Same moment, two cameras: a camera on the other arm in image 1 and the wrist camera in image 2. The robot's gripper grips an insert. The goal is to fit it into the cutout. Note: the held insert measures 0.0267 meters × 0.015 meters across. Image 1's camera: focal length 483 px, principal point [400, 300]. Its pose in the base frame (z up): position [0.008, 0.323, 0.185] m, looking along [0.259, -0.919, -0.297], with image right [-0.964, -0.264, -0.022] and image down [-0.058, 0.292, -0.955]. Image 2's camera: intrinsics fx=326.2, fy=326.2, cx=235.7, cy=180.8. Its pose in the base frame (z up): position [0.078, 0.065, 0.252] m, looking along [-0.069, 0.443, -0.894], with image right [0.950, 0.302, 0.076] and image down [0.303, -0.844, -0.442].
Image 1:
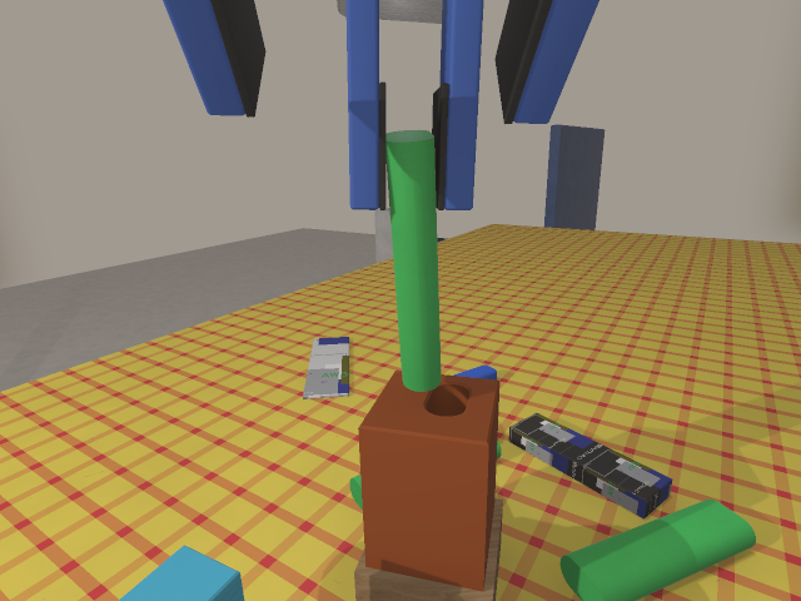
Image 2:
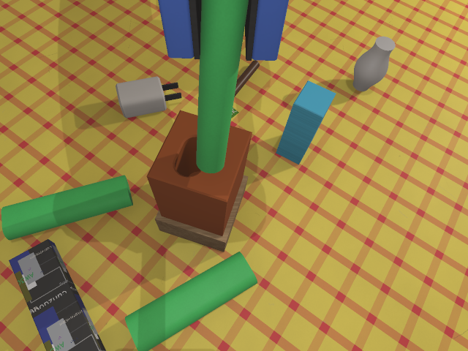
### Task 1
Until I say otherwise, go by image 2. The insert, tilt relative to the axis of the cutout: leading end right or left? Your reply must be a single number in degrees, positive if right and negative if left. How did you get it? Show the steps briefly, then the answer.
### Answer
Leading end at [210, 153]
50 mm back along its center line: [217, 76]
If it were straight, that would be at [211, 89]
The difference has a component of 7.1 px right
At about 2.45 px/mm, that's 7.1 / 2.45 = 2.9 mm
Its rear end leans asin(2.9 / 50) = 3° that way, so its leading end points left
So: -3

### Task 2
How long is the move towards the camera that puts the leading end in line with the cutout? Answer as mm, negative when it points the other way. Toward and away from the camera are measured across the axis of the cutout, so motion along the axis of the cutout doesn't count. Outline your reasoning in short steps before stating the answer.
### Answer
Image 2: leading end at [210, 153], cutout at [192, 155]
Image 1: leading end at [420, 371], cutout at [448, 397]
Let g be the gap along the axis, d the offset away from image 2's camera, and s the offset to the right in image 2
s ≈ 10.2 mm
In image 2 it looks 0.1 mm out along the axis: 0.51 g + 0.86 d - 0.05 s = 0.1
In image 1 it looks 10.0 mm out along the axis: 0.88 g - 0.47 d - 0.1 s = 10.0
Solving: g = 9.8 mm, d = -5.1 mm
So: -5.1

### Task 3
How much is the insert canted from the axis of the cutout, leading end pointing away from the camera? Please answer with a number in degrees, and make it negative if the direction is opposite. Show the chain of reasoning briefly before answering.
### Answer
Leading end at [210, 153]
50 mm back along its center line: [217, 76]
If it were straight, that would be at [211, 89]
The difference has a component of 14.2 px away from the camera
At about 1.87 px/mm, that's 14.2 / 1.87 = 7.6 mm
Its rear end leans asin(7.6 / 50) = 9° that way, so its leading end points towards the camera
So: -9

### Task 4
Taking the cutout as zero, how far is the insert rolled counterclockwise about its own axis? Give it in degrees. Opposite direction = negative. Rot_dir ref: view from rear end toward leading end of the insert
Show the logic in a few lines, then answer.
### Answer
Across its leading end, its midline runs from [196, 152] to [224, 154]
Matched to the cutout, that would run from [197, 149] to [223, 157]
So it's rolled about 18° counterclockwise
So: 18
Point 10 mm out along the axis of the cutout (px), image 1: [448, 374]
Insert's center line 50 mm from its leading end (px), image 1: [414, 253]
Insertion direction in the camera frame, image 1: [0.02, 0.95, 0.30]
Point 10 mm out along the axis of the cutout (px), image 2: [191, 145]
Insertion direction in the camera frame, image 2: [-0.08, 0.44, 0.89]
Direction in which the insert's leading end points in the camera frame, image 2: [-0.12, 0.57, 0.81]
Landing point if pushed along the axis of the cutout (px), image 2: [210, 162]
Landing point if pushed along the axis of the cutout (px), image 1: [420, 393]

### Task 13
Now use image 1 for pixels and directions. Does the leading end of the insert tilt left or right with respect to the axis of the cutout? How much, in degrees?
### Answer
Right, 2°

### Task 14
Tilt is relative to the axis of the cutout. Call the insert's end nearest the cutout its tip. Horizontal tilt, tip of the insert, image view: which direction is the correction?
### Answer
Left

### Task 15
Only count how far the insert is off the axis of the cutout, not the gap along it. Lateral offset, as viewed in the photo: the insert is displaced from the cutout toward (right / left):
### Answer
Left

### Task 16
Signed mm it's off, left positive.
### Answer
11.0 mm
